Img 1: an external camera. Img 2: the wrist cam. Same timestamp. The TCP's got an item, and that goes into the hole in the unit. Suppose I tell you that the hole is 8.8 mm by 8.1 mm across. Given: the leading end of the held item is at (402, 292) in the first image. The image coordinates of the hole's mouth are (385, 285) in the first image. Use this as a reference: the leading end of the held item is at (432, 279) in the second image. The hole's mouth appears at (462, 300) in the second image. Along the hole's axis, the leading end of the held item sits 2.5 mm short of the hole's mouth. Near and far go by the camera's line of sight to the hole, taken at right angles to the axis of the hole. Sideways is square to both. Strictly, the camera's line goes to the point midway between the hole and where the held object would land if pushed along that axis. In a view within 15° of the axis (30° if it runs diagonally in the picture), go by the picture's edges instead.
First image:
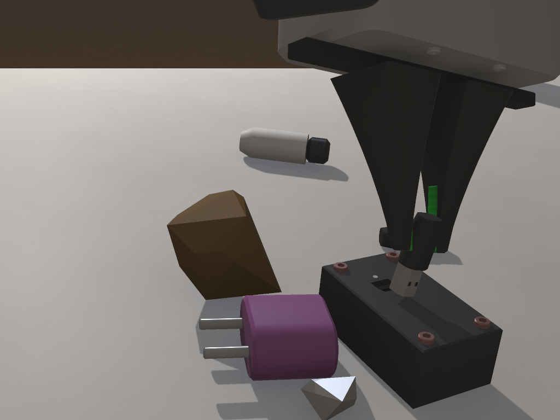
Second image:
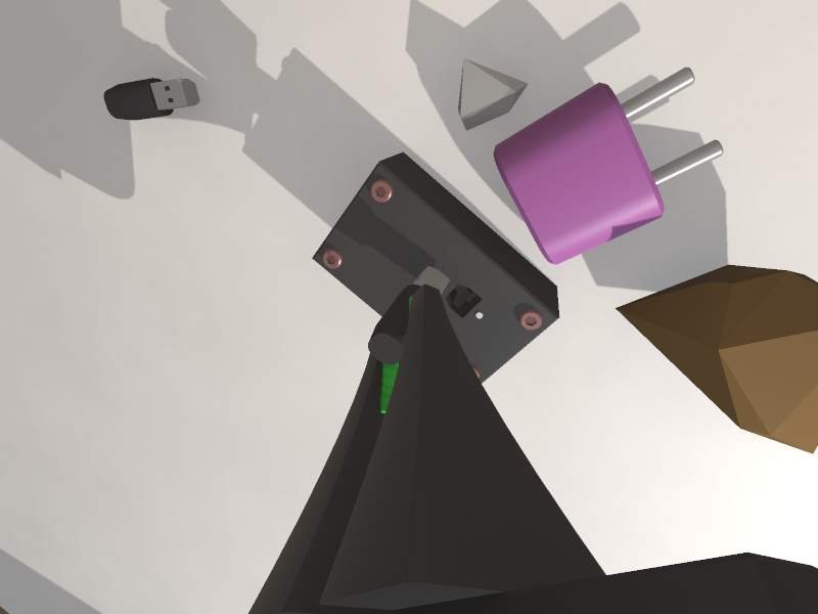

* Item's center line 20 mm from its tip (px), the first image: (419, 245)
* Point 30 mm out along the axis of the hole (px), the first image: (396, 217)
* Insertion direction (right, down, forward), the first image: [-0.08, 0.91, 0.42]
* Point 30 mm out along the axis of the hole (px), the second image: (441, 350)
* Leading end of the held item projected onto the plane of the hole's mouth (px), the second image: (434, 276)
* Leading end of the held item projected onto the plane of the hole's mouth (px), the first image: (401, 298)
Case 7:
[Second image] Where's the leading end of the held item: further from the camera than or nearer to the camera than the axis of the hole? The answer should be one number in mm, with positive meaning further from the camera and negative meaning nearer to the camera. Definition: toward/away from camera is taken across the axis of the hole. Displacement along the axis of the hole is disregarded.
-3
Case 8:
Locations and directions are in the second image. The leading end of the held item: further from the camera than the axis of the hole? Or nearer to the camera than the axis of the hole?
Nearer
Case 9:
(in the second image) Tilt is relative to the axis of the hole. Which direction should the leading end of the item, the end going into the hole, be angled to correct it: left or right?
left
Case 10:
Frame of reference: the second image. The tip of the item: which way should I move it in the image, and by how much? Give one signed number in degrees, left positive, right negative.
2.8°
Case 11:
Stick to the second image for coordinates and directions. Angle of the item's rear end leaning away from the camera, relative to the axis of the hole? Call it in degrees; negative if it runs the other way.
13.3
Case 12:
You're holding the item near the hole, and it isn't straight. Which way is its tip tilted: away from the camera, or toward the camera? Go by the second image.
toward
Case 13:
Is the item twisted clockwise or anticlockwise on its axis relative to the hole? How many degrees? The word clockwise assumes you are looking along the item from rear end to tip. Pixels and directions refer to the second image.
0.0°
